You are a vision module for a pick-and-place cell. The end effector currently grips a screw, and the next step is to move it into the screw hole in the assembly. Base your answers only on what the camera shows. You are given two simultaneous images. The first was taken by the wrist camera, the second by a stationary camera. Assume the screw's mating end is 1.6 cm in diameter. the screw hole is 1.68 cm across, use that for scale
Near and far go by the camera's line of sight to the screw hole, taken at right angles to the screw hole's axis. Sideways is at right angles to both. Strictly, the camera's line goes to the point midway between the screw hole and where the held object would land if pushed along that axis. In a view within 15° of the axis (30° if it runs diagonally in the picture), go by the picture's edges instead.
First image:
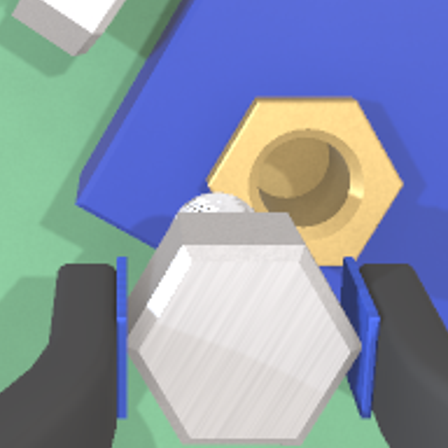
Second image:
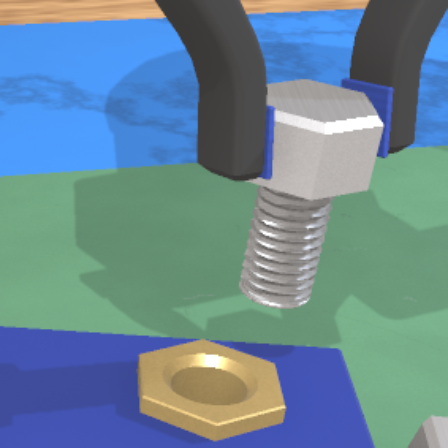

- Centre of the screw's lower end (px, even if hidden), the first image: (216, 237)
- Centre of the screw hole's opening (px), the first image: (306, 185)
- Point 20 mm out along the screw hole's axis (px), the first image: (329, 219)
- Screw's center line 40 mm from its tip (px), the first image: (239, 334)
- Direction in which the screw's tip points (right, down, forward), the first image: [0.02, -0.11, 0.99]
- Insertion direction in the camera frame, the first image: [0.00, -0.14, 0.99]
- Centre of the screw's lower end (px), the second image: (274, 292)
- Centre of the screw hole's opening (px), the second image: (210, 378)
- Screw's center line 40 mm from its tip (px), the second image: (310, 124)
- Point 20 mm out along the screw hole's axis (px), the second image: (221, 300)
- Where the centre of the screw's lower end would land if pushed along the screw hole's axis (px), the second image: (263, 353)
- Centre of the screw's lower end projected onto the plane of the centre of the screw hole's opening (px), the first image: (207, 208)
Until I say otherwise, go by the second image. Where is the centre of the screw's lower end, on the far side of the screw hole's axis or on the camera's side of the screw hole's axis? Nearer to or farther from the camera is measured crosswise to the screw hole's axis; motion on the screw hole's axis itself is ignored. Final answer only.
Far side
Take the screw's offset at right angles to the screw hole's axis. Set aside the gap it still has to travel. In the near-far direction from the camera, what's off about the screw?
It's too far from the camera.
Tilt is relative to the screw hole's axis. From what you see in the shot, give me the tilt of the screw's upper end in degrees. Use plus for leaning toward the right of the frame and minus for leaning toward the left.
2°
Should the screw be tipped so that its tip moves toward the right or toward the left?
Its tip should move toward the right.
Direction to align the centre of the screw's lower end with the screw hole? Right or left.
Left
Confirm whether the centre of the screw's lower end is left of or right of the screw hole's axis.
Right
